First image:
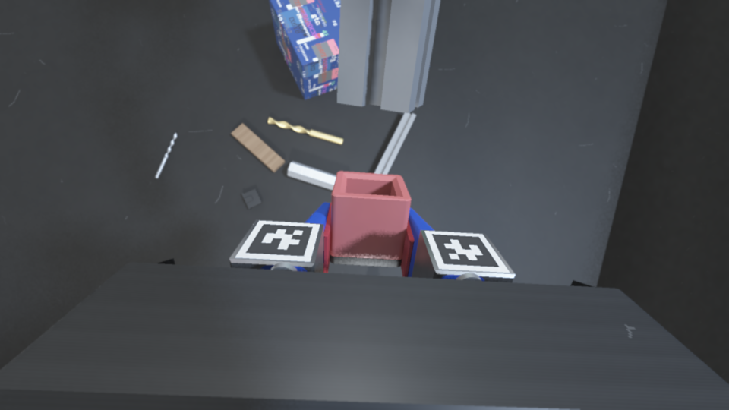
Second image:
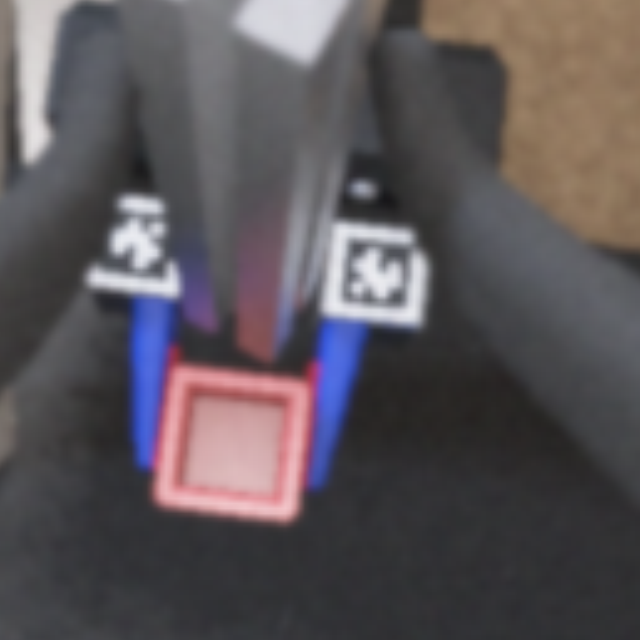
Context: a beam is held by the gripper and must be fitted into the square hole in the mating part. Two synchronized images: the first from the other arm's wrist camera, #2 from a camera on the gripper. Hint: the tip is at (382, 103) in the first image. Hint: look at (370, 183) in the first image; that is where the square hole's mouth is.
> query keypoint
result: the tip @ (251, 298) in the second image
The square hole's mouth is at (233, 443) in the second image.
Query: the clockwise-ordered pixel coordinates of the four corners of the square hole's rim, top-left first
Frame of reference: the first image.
(347, 174), (392, 177), (398, 194), (344, 191)

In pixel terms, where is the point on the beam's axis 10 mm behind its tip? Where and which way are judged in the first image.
(388, 52)

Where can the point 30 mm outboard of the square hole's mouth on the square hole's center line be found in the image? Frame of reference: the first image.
(379, 84)

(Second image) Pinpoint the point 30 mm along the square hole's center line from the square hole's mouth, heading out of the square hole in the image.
(232, 439)

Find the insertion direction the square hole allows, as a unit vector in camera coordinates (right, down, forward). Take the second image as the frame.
[0.00, 0.28, 0.96]

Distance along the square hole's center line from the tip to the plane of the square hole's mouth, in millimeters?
27 mm

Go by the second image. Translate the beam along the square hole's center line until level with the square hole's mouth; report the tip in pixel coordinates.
(250, 315)

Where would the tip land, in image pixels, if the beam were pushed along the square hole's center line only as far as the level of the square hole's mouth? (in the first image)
(372, 212)

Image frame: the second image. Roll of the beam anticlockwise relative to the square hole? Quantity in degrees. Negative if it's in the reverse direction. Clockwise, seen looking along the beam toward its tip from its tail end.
-21.4

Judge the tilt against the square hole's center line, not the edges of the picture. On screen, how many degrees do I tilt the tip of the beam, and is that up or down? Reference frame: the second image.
3.7°, up

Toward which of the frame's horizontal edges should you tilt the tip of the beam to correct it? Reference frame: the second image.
Toward the top edge

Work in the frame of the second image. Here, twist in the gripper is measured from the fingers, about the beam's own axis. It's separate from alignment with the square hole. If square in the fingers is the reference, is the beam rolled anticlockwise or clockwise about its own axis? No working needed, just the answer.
Clockwise

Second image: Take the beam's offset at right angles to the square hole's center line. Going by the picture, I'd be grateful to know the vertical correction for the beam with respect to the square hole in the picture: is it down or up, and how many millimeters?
Down, 22 mm

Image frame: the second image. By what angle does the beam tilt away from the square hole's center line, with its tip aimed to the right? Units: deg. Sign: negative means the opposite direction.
0.0

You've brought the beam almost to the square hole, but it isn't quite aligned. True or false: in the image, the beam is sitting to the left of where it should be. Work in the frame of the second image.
False

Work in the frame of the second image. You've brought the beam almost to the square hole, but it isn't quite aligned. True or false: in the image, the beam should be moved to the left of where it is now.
True
